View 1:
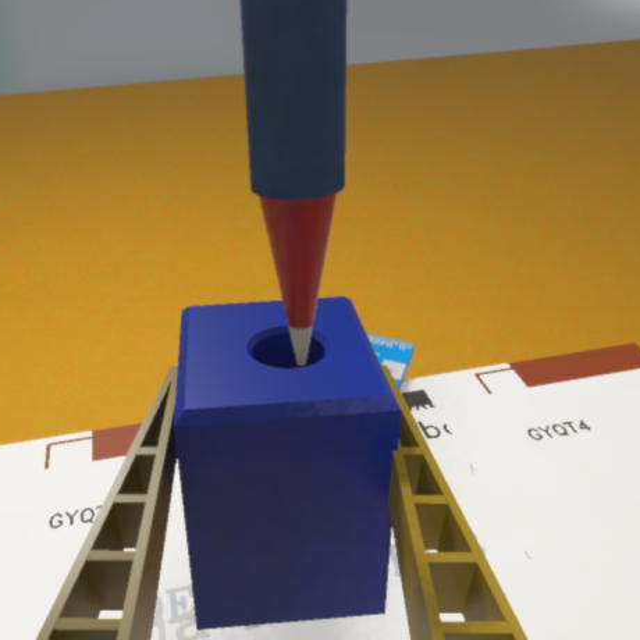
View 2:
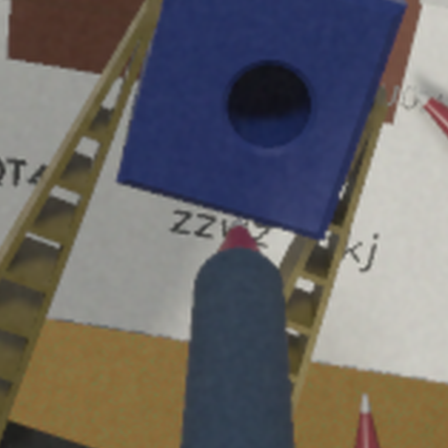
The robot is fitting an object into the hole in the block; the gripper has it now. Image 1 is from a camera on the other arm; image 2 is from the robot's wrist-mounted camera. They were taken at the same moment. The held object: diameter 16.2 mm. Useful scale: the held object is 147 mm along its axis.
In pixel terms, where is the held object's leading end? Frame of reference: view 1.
[301, 363]
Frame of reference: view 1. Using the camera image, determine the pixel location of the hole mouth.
[288, 345]
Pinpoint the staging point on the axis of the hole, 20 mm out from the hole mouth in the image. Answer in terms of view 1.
[287, 266]
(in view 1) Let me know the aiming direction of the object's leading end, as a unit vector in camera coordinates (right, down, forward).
[0.05, 0.90, 0.44]
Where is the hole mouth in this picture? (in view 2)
[269, 108]
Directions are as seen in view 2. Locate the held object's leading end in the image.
[239, 222]
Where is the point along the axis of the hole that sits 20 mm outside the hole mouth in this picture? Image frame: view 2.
[272, 139]
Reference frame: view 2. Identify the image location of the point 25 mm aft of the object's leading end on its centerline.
[238, 268]
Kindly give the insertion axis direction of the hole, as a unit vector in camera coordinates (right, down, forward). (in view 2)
[0.01, -0.51, 0.86]
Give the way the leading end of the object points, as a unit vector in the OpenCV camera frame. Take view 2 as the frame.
[0.02, -0.50, 0.87]
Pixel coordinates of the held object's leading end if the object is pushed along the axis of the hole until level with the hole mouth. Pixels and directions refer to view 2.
[239, 207]
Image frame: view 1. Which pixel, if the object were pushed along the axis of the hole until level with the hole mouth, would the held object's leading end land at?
[301, 399]
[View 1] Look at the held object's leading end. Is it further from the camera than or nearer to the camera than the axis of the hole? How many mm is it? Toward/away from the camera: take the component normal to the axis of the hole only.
nearer, 21 mm
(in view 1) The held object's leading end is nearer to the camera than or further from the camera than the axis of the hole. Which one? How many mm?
nearer, 21 mm
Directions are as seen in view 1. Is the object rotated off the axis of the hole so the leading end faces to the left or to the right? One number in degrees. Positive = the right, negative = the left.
1
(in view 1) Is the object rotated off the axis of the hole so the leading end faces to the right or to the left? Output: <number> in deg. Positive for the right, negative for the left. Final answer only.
1
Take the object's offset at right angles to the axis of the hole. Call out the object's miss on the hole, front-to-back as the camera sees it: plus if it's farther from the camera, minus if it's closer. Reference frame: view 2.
+20 mm
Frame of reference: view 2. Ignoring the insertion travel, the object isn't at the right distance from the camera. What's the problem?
It's too far from the camera.
